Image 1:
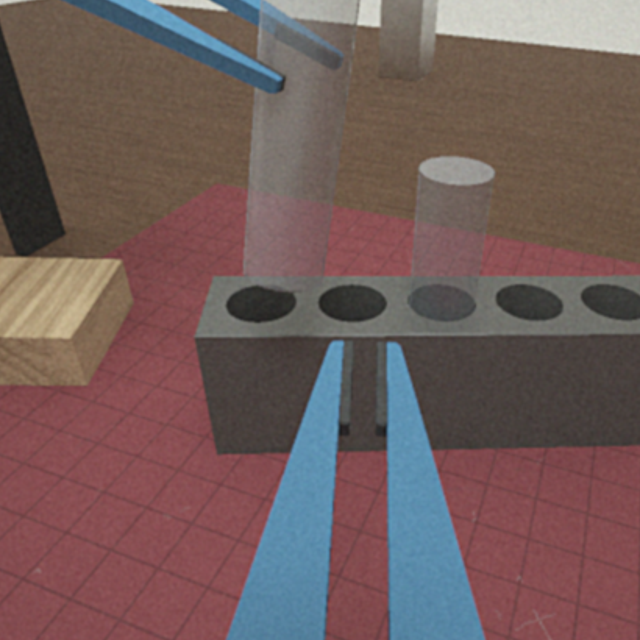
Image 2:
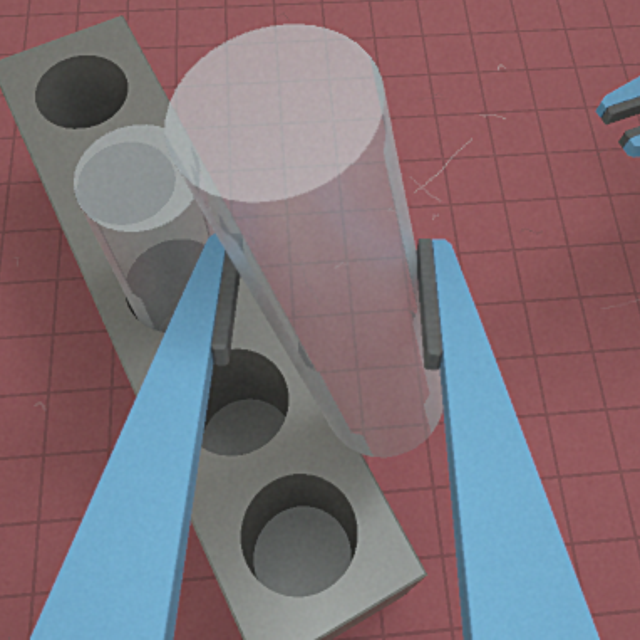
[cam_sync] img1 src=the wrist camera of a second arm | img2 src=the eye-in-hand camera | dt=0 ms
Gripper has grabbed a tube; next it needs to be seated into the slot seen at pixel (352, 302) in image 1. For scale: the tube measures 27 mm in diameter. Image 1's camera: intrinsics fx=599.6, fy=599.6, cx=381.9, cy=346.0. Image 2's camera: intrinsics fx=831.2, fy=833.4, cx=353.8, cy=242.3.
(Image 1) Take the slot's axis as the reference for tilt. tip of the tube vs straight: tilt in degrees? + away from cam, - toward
-8°

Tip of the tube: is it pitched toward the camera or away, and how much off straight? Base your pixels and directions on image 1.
Toward, 8°

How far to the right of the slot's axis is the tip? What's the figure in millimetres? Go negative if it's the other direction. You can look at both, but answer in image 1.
-25

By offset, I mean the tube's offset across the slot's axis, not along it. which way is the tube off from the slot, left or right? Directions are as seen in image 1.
left

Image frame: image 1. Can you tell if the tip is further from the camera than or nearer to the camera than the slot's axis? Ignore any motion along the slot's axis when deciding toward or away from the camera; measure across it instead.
nearer

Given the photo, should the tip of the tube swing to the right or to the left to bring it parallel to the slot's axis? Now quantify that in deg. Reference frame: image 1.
right, 9°

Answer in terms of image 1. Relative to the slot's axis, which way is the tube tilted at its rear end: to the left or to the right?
right
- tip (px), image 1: (283, 277)
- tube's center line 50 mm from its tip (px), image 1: (298, 125)
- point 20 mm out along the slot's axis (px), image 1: (352, 259)
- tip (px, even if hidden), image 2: (384, 399)
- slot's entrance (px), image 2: (234, 400)
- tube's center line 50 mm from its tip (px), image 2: (346, 300)
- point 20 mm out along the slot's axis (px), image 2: (226, 376)
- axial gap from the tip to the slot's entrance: 29 mm
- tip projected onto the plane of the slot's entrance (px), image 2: (376, 431)
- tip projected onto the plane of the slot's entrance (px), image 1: (288, 344)

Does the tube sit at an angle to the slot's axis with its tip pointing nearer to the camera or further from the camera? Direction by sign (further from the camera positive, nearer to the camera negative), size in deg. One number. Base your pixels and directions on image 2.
-4

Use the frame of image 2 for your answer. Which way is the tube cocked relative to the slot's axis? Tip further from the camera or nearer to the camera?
nearer

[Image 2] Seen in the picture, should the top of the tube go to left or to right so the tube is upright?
right
